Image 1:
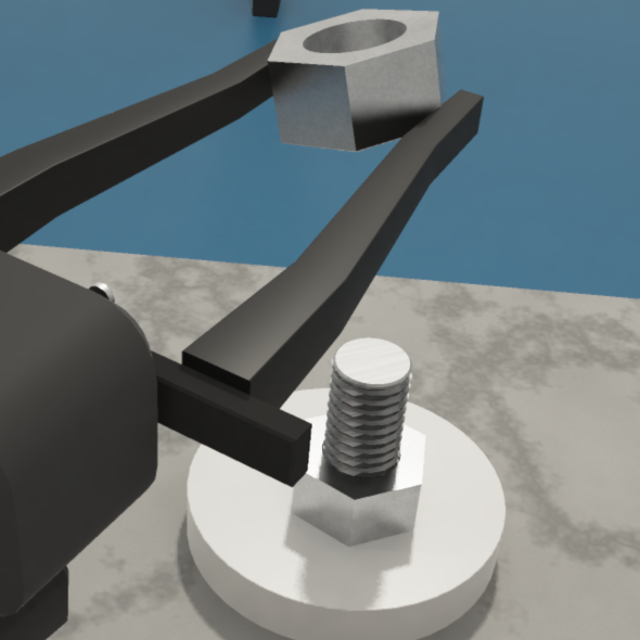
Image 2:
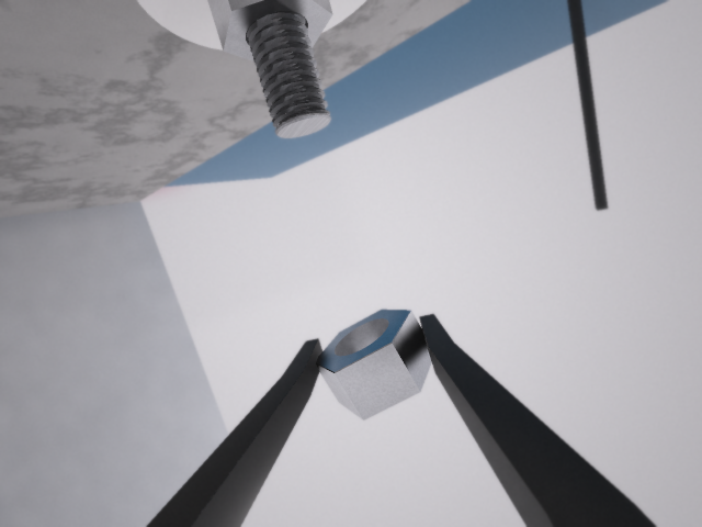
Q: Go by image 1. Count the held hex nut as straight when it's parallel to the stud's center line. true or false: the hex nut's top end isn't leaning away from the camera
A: false
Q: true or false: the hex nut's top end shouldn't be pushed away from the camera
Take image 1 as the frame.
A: true
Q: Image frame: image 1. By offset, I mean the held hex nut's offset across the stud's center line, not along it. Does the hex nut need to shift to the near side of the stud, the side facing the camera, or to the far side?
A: far
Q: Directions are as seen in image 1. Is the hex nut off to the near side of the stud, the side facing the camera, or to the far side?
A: near
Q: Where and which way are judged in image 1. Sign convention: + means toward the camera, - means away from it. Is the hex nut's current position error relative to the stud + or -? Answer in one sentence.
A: The error is +.
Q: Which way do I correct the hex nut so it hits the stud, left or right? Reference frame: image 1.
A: right
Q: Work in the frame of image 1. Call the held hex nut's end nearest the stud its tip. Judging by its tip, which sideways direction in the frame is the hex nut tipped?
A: Right
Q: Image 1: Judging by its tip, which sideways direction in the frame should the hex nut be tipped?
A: Left
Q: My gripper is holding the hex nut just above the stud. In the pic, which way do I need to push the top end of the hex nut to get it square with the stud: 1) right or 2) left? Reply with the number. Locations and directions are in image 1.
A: 1
